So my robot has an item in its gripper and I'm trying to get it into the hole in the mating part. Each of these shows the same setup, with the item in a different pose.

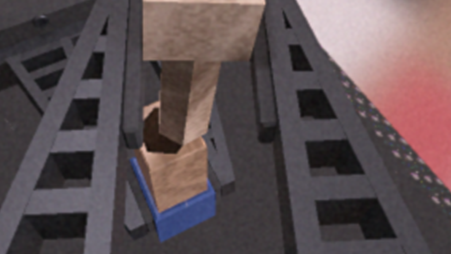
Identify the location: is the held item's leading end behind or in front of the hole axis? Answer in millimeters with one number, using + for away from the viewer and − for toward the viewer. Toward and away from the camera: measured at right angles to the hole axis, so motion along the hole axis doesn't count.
+2
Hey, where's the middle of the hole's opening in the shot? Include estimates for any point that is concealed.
[165, 130]

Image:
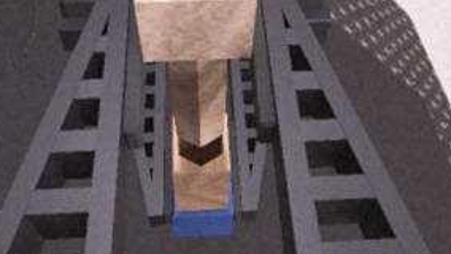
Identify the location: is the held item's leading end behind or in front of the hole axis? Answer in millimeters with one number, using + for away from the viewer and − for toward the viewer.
0
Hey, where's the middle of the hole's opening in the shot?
[200, 141]

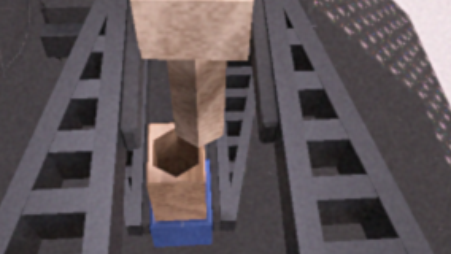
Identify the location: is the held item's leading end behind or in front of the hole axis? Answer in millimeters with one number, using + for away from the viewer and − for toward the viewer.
+2
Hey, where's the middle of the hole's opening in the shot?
[176, 151]
